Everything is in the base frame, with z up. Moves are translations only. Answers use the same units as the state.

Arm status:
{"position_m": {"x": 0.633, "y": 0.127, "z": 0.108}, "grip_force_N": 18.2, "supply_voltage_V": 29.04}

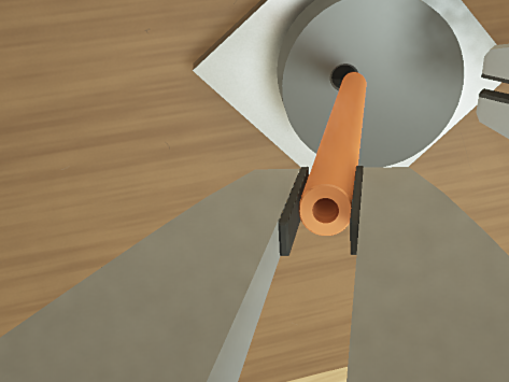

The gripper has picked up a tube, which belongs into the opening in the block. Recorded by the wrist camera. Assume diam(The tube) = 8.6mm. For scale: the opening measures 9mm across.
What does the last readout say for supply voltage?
29.04 V
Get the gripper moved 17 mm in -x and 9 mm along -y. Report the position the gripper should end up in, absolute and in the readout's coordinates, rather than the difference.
{"x": 0.616, "y": 0.118, "z": 0.108}
